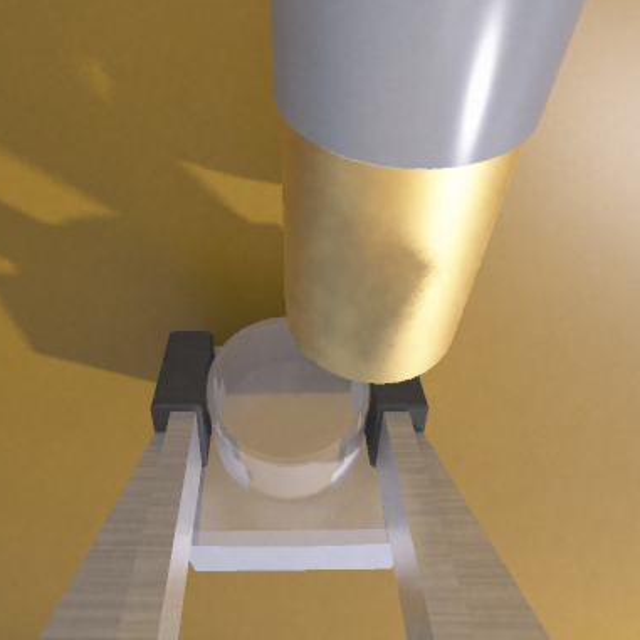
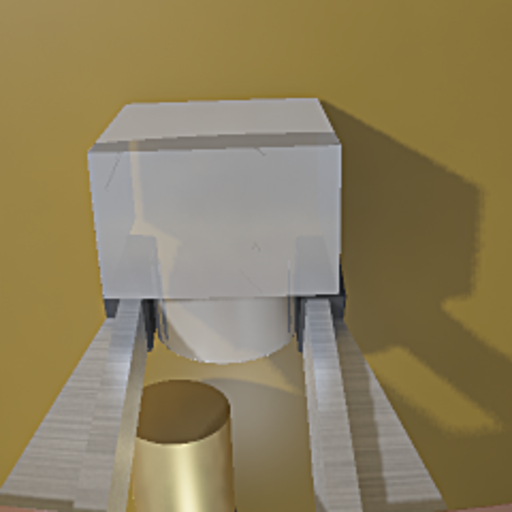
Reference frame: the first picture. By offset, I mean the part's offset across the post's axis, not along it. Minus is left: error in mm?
-12.8 mm
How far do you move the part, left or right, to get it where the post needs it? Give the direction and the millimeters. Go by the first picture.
12.8 mm right
